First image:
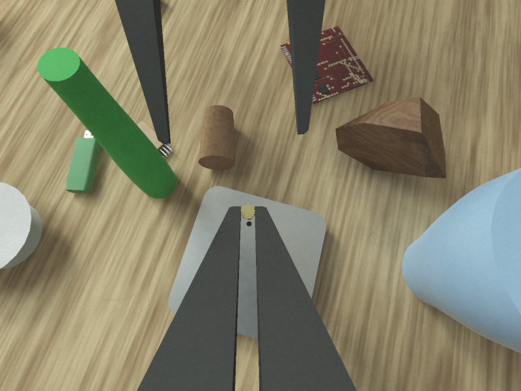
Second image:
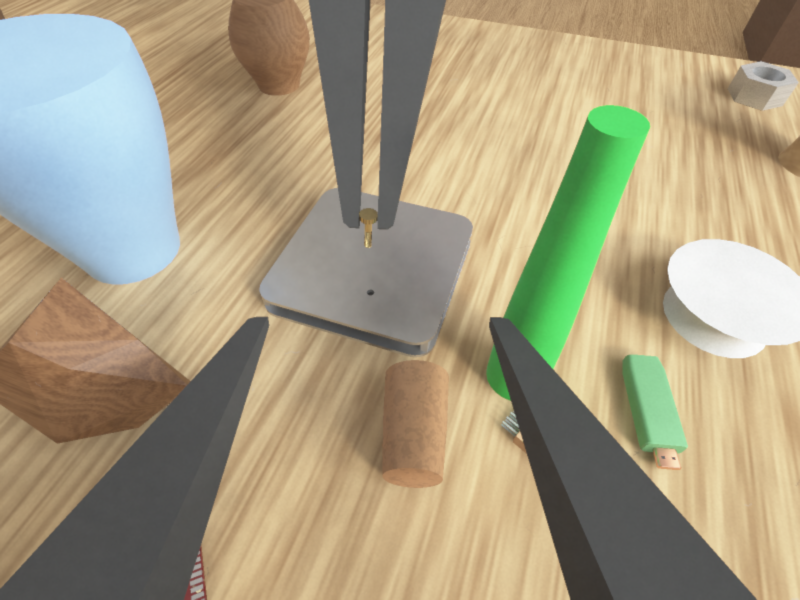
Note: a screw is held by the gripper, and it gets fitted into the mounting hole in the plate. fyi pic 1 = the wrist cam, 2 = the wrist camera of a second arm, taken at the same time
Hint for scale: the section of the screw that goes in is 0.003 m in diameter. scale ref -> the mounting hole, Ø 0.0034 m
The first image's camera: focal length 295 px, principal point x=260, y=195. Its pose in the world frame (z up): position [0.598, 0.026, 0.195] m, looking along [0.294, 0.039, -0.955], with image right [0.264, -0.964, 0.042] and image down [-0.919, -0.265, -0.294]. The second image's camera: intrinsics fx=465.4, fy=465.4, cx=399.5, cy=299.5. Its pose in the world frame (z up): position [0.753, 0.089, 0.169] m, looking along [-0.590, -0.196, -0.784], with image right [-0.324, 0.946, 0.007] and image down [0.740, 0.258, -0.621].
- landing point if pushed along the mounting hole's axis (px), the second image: x=370, y=289
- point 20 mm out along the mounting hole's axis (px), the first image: x=249, y=216

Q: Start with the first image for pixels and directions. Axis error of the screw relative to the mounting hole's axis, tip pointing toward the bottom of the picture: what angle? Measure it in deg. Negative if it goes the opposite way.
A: -3

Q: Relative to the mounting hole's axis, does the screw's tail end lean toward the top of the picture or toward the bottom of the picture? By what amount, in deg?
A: 3° down
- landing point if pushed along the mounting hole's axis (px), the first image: x=249, y=226
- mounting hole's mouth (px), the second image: x=370, y=292
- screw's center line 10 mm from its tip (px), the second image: x=368, y=225
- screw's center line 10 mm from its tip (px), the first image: x=248, y=213
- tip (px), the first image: x=249, y=217
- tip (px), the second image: x=367, y=245

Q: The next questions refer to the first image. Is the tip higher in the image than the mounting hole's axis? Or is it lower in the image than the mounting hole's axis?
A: lower

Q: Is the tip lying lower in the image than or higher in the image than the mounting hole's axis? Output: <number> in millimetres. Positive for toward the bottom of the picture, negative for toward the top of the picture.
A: 2
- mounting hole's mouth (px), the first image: x=249, y=223
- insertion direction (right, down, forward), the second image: [-0.01, 0.62, 0.78]

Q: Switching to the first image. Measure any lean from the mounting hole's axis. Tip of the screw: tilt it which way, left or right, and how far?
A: 3° to the left

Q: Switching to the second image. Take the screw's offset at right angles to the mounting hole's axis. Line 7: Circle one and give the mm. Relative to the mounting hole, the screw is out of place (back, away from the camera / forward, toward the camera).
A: Back, away from the camera, 2 mm

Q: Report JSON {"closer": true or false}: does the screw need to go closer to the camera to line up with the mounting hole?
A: {"closer": true}
